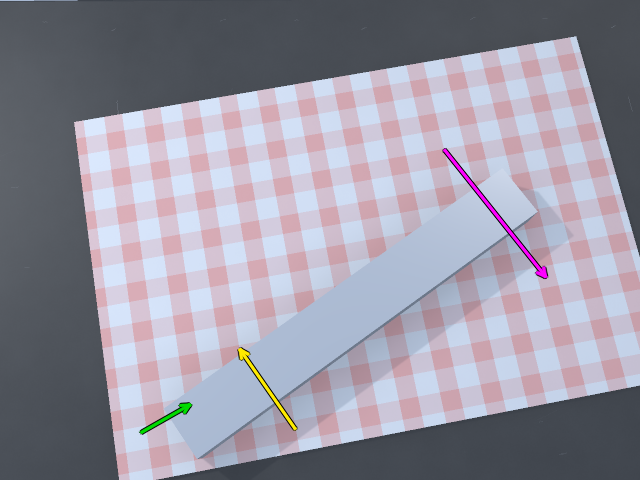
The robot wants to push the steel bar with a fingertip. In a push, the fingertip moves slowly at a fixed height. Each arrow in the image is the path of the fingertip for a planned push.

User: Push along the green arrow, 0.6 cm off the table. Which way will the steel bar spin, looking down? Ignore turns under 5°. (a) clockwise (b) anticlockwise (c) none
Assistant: c
